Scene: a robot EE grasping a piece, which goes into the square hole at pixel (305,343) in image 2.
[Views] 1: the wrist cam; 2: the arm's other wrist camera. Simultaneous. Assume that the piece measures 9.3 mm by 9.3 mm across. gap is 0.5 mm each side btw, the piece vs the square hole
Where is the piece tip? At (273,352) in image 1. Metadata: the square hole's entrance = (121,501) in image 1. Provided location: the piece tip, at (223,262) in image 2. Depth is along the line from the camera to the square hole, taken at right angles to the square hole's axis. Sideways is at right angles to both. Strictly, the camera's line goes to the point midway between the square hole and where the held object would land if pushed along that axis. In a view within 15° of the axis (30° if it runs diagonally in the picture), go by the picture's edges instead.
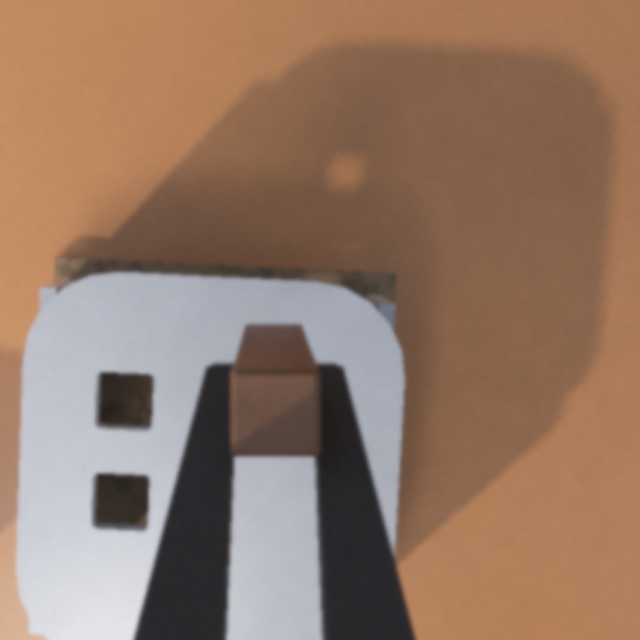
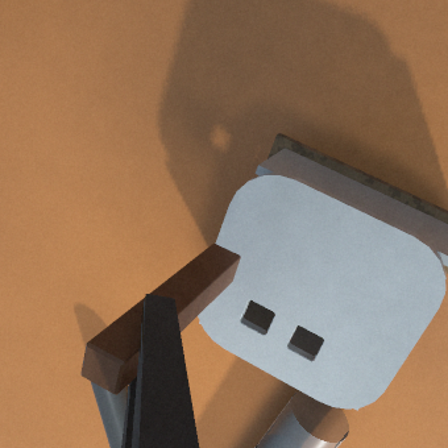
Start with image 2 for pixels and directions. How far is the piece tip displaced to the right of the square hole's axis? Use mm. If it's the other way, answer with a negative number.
-35.7

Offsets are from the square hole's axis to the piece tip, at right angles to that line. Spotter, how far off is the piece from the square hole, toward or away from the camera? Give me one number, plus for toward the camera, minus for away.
+19.5 mm

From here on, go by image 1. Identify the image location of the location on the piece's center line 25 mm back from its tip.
(274,371)

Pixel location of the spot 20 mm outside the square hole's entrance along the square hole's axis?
(104,531)

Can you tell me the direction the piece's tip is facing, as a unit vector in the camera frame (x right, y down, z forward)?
[0.01, -0.06, 1.00]

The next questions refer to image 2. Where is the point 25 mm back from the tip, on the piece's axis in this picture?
(184,296)

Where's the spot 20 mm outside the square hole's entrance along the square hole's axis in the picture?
(287,374)

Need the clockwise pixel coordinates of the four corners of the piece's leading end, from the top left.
(215,244), (239,256), (231,279), (208,267)

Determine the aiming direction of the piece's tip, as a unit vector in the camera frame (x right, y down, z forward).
[0.40, -0.39, 0.83]

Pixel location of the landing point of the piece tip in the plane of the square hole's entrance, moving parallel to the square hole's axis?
(250,237)

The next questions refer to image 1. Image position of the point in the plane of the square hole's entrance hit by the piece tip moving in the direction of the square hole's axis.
(273,338)
